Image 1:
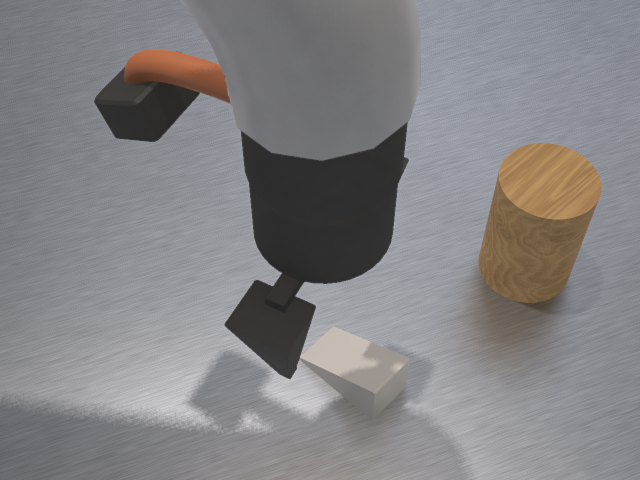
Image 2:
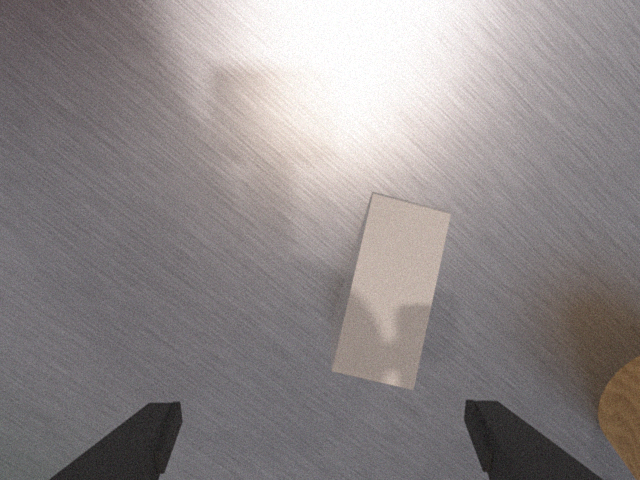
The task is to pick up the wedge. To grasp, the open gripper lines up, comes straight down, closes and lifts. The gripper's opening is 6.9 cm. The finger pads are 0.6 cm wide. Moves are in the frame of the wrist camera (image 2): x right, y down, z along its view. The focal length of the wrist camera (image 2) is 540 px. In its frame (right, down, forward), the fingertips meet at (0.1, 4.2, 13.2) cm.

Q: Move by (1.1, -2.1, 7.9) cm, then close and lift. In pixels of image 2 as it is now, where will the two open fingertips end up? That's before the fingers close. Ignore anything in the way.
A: (261, 292) and (438, 291)

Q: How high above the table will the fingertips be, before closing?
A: 1.7 cm

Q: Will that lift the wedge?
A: Yes.

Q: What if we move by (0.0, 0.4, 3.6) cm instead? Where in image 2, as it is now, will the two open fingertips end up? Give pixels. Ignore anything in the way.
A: (211, 385) and (433, 384)

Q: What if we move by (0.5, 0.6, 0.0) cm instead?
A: (204, 434) and (486, 433)

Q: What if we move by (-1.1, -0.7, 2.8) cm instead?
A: (169, 359) and (402, 357)

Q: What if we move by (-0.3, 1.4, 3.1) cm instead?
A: (196, 424) and (425, 423)
